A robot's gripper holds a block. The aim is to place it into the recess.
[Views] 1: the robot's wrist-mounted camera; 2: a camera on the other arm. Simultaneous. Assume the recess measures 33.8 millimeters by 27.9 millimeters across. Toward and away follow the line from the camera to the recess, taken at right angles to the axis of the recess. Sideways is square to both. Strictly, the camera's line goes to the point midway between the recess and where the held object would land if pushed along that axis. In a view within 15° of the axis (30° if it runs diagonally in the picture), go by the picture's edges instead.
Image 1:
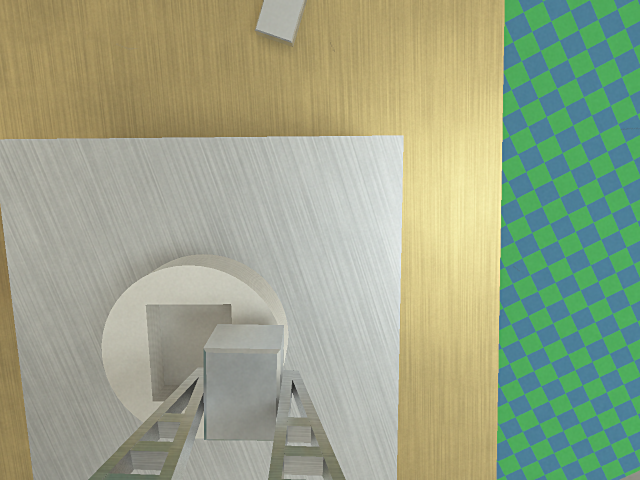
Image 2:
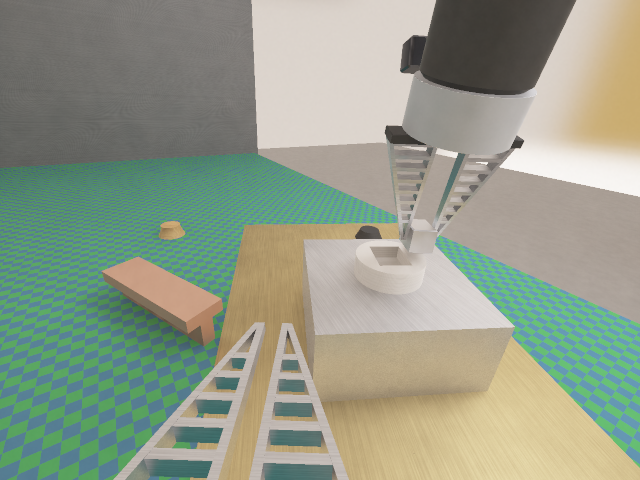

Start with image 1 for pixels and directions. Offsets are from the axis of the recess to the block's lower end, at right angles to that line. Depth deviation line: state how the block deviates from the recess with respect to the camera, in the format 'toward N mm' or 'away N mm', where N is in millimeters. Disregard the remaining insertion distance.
toward 10.2 mm
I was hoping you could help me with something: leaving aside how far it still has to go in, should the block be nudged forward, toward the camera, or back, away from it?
back
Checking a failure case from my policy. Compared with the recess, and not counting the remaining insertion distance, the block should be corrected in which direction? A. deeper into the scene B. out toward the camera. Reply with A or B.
A
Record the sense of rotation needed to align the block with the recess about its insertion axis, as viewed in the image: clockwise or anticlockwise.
anticlockwise
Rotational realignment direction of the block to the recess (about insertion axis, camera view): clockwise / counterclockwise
counterclockwise
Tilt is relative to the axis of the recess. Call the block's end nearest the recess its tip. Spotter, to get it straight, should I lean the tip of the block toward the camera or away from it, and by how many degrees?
Toward the camera, 2°
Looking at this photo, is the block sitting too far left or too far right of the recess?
It's sitting too far right.
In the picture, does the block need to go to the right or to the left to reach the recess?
It needs to go to the left.
